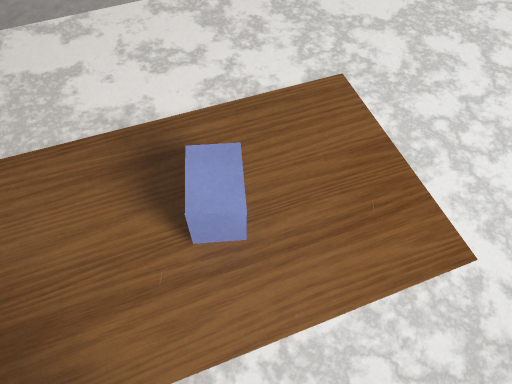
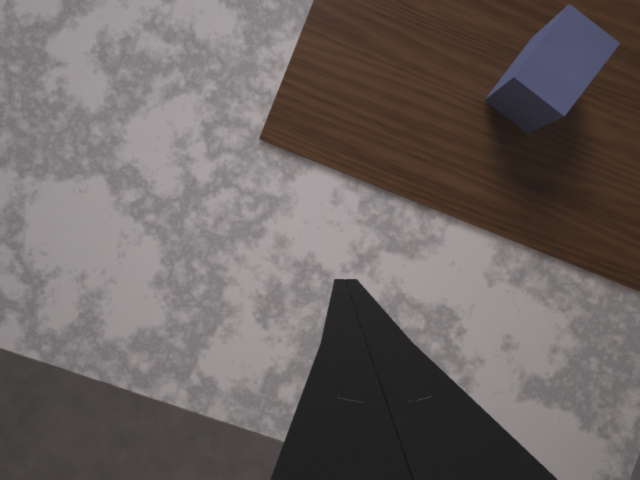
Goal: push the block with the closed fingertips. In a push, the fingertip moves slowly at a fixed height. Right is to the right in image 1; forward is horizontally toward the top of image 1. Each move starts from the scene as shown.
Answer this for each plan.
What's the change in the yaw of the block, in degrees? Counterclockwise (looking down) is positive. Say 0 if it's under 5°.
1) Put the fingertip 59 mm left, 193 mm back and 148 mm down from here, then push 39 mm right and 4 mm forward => 0
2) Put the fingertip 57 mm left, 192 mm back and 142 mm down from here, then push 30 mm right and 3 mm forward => 0
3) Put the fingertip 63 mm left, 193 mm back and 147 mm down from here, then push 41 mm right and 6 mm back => 27
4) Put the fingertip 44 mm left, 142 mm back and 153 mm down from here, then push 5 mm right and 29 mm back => 14
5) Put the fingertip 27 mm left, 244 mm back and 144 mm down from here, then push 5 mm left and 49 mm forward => -43
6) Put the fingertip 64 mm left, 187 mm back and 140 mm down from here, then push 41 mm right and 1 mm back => 0
